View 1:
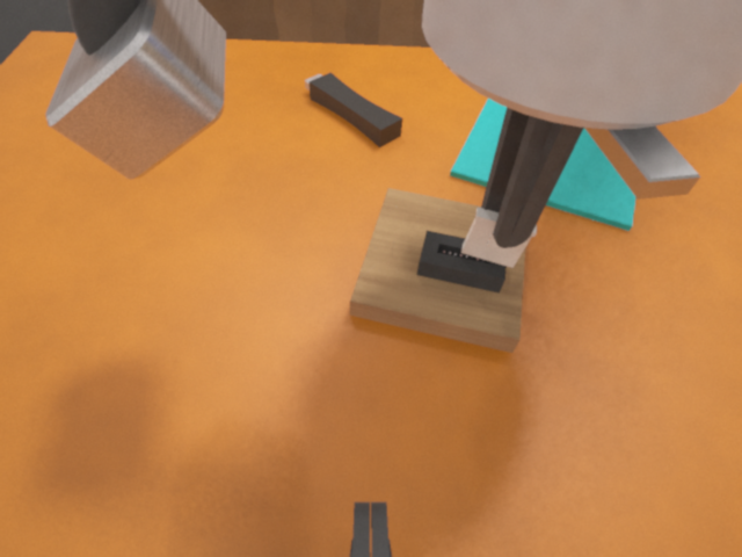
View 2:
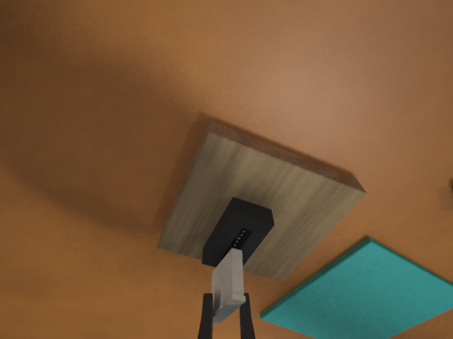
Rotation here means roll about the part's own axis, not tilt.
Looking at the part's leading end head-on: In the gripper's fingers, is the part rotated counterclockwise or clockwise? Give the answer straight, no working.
Counterclockwise

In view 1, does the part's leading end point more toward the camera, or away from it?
Away

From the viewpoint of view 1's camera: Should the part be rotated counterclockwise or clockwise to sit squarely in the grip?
Counterclockwise
